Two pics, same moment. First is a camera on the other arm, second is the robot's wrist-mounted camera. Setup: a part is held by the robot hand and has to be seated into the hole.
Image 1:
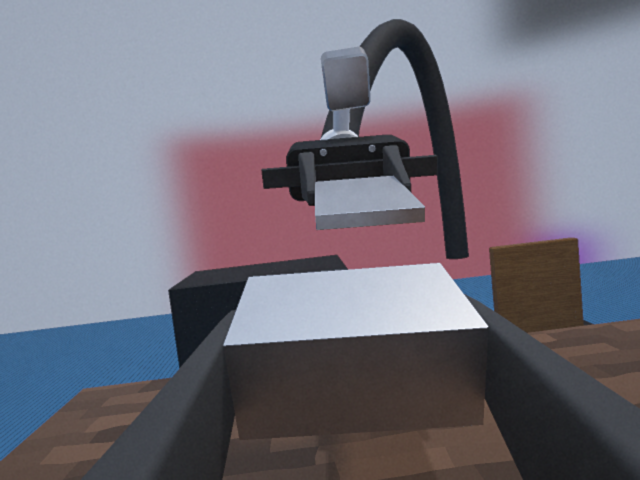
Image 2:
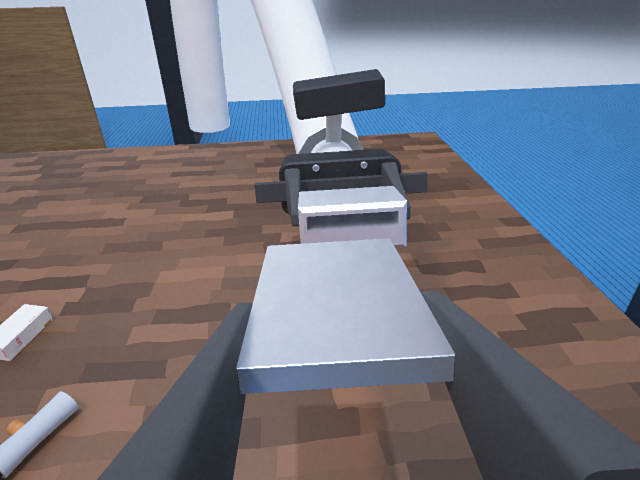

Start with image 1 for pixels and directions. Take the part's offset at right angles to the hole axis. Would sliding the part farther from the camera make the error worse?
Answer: No
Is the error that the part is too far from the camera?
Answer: No
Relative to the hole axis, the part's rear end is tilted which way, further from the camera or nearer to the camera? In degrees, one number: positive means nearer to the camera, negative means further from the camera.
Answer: 0
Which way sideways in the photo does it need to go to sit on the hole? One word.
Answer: left
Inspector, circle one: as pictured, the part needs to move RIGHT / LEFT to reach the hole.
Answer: Left
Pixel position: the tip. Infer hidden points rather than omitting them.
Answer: (370, 218)
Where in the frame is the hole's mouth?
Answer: (346, 292)
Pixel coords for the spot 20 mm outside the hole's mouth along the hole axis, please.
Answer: (342, 267)
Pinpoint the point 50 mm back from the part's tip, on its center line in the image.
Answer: (358, 193)
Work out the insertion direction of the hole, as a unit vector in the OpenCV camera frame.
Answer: [0.00, 0.30, -0.95]
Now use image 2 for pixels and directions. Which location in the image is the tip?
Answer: (329, 250)
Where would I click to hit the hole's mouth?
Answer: (352, 220)
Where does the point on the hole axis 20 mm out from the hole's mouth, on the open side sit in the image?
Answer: (356, 233)
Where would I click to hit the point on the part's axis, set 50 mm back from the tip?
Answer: (338, 315)
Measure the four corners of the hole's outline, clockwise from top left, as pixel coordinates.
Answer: (306, 216), (398, 210), (398, 225), (307, 230)
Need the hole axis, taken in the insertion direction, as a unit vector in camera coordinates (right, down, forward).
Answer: [-0.02, -0.32, 0.95]
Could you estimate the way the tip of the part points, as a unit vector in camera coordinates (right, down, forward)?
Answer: [-0.02, -0.32, 0.95]
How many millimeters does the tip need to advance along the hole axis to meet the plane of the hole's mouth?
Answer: 56.2 mm
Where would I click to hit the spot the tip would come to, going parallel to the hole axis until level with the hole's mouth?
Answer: (323, 211)
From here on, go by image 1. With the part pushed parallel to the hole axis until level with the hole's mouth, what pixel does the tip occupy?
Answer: (393, 269)
